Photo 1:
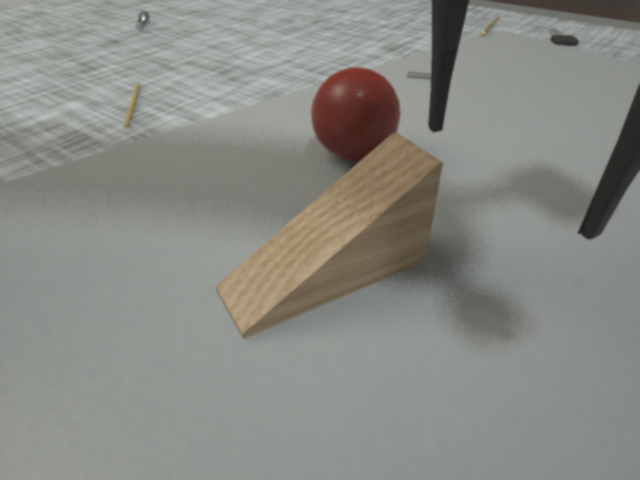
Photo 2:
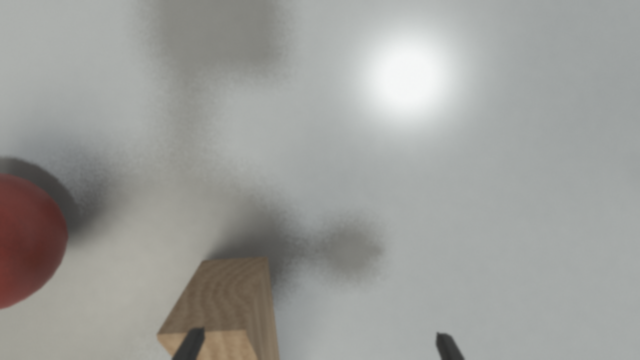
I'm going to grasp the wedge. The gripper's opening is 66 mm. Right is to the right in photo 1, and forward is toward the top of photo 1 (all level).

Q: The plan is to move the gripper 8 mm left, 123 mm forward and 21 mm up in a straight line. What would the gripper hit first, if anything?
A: Nothing
